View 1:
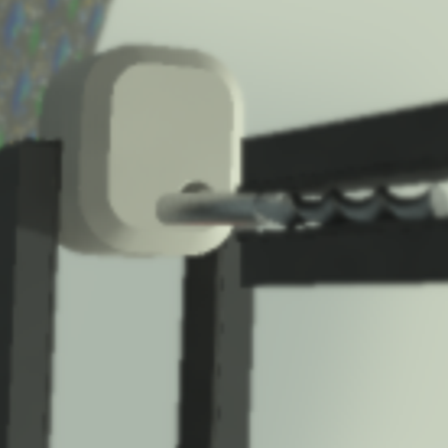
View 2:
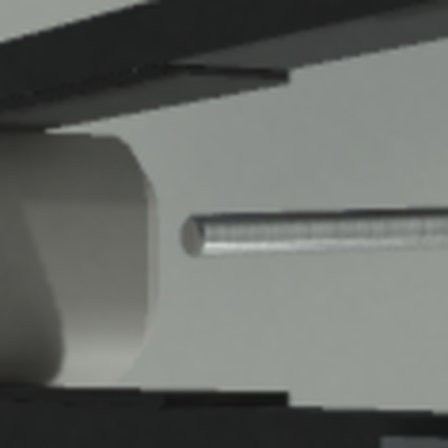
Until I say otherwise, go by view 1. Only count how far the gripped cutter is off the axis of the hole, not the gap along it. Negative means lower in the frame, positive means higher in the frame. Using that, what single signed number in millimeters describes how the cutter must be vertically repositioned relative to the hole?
+1 mm
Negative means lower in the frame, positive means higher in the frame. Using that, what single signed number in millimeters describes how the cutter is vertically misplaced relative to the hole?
-1 mm
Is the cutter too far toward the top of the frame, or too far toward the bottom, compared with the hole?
Too far toward the bottom
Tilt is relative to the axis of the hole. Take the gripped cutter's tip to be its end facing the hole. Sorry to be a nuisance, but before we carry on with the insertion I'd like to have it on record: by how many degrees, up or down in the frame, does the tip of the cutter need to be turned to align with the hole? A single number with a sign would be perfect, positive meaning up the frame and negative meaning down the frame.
-2.1°
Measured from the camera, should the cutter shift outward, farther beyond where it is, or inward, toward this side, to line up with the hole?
Outward
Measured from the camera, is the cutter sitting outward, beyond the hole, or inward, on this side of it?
Inward
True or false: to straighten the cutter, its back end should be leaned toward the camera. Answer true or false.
false
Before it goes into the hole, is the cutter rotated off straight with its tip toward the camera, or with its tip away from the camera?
It's rotated with its tip away from the camera.
